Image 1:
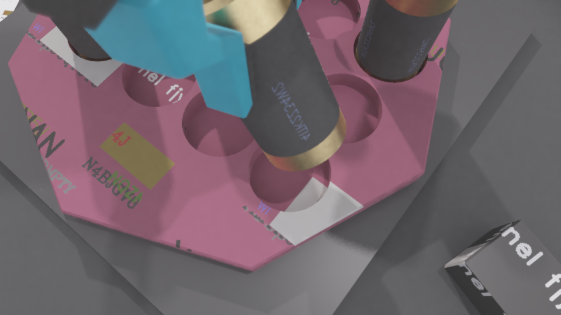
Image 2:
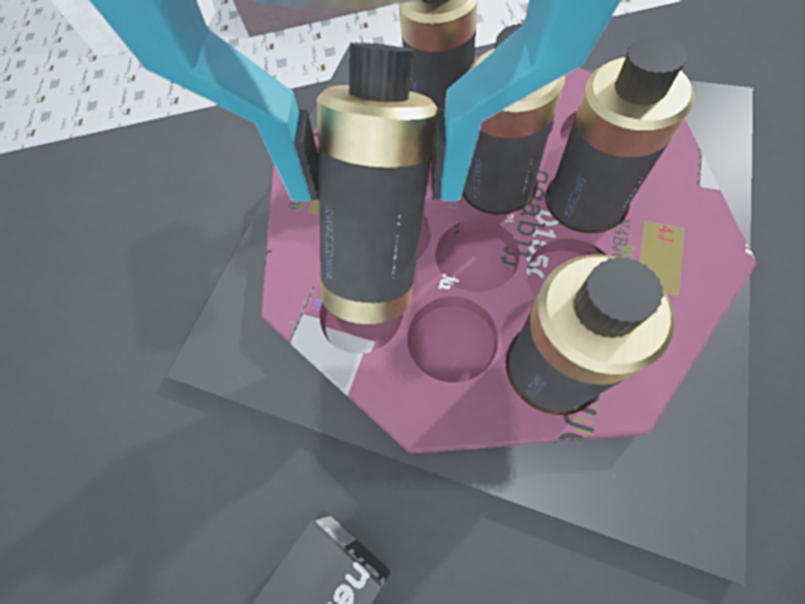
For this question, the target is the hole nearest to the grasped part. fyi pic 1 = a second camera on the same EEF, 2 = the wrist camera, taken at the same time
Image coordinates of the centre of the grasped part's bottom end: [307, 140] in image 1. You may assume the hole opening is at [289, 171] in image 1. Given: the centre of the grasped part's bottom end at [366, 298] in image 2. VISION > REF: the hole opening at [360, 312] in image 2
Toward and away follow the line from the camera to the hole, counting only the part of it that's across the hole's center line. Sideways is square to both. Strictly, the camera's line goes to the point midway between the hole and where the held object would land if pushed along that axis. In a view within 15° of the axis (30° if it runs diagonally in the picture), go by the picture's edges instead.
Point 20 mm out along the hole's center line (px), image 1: [290, 155]
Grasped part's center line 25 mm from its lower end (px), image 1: [282, 95]
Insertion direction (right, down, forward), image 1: [0.01, 0.35, 0.94]
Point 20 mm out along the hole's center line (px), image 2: [351, 293]
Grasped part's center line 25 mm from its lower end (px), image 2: [369, 241]
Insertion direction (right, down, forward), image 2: [0.11, 0.41, 0.91]
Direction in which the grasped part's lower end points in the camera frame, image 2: [-0.10, 0.81, 0.58]
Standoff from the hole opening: 24.3 mm
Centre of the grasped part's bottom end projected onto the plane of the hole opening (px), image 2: [376, 321]
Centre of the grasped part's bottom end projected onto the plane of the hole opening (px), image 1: [304, 160]
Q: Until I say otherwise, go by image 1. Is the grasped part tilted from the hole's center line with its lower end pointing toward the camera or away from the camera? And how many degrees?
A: 20° toward
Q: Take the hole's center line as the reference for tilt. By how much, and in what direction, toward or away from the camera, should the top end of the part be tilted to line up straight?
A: 20° toward the camera
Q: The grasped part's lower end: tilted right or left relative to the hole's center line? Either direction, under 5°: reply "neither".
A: Right
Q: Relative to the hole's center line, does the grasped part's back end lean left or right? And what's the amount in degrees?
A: 26° left
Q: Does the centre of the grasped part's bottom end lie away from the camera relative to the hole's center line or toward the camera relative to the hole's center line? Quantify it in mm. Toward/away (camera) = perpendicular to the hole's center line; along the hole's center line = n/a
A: 5.7 mm away
